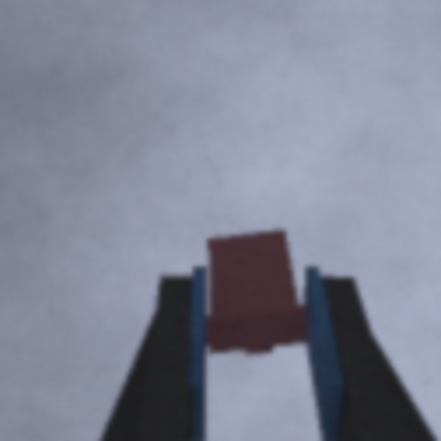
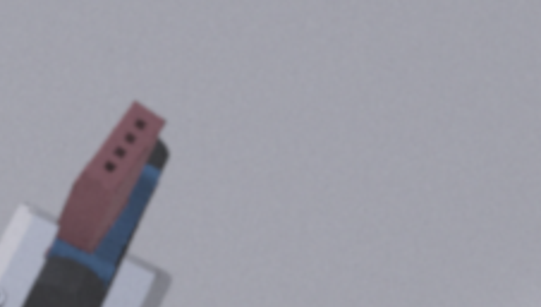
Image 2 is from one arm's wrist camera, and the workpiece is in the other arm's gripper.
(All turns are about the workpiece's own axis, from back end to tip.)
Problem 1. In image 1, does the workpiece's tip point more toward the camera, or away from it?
away
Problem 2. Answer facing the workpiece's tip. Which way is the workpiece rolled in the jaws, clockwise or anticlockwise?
clockwise
